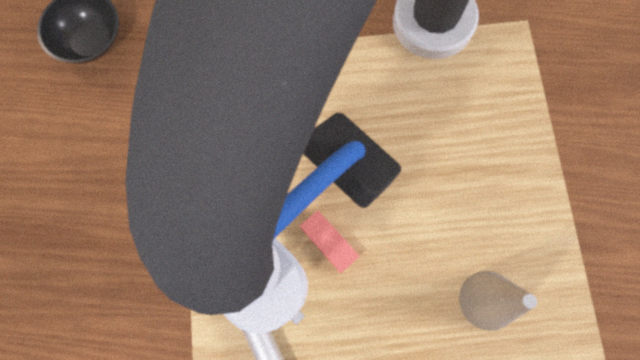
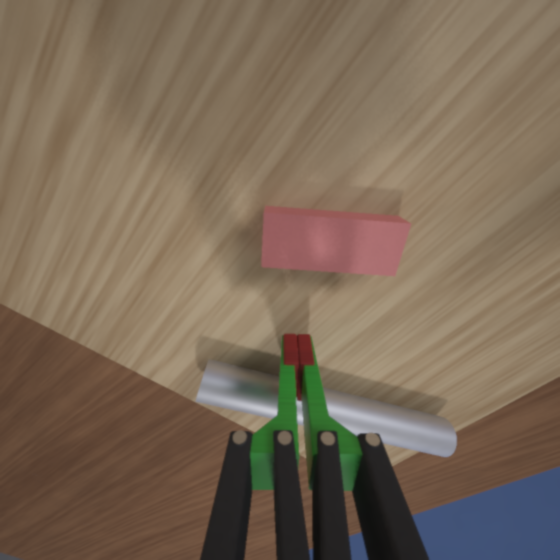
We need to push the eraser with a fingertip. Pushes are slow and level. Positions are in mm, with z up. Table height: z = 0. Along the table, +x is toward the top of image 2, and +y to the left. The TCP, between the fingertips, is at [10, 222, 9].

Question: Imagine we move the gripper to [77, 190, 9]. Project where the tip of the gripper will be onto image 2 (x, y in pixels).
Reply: [373, 233]

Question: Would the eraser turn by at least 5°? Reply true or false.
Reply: true

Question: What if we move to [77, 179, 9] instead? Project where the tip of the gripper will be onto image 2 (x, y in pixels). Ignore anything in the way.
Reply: [399, 234]

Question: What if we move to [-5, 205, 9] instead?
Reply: [325, 371]

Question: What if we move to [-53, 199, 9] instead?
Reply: [328, 424]

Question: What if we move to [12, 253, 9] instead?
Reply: [239, 348]

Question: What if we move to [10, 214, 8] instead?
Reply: [311, 351]
